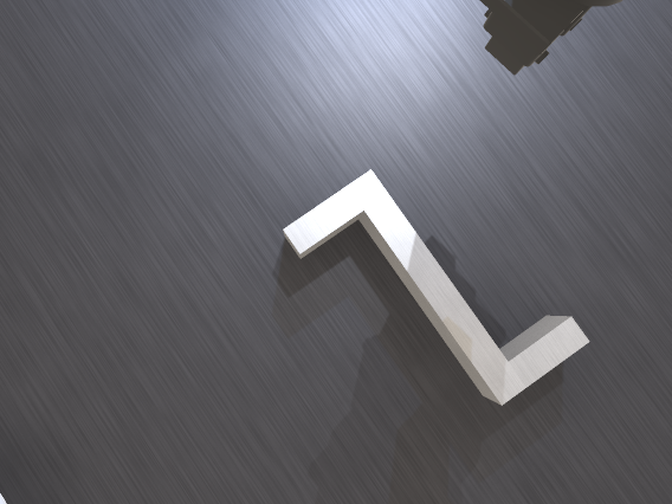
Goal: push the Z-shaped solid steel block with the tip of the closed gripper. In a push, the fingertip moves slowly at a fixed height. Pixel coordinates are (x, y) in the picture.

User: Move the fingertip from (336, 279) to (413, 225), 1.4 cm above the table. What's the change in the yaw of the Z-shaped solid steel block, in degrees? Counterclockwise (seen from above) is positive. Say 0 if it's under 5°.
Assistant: -22
